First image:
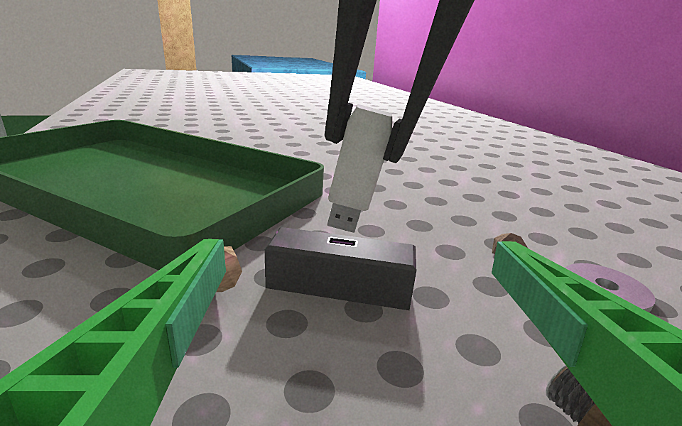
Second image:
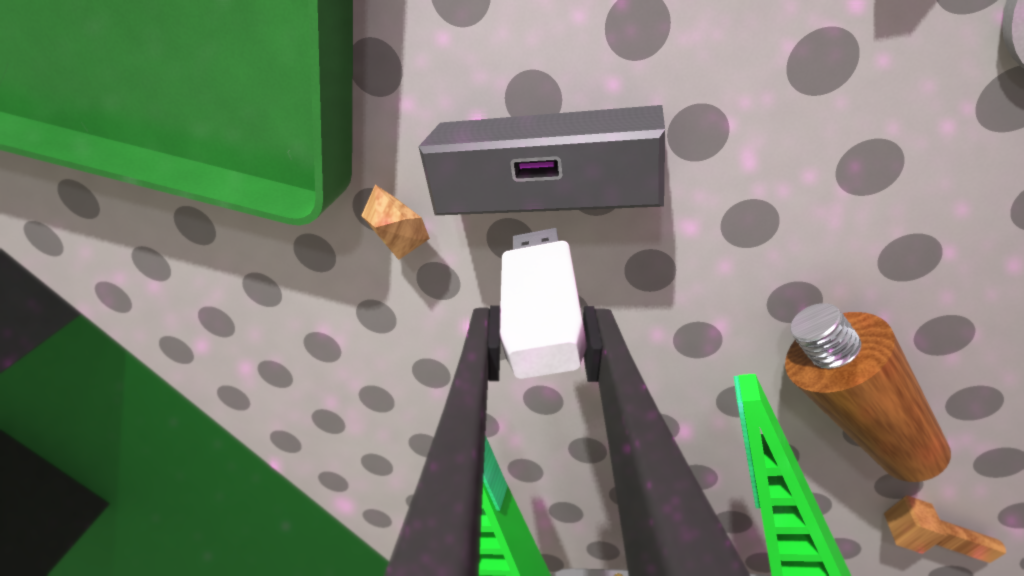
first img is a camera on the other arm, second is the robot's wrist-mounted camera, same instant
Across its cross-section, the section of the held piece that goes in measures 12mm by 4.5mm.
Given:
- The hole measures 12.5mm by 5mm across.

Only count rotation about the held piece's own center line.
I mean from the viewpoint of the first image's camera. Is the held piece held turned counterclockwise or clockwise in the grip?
Counterclockwise

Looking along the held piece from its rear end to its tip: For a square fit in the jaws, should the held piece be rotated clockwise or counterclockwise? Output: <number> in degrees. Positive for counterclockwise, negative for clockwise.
-13

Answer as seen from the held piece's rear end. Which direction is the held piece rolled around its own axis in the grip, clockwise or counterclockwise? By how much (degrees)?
Counterclockwise, 13 degrees
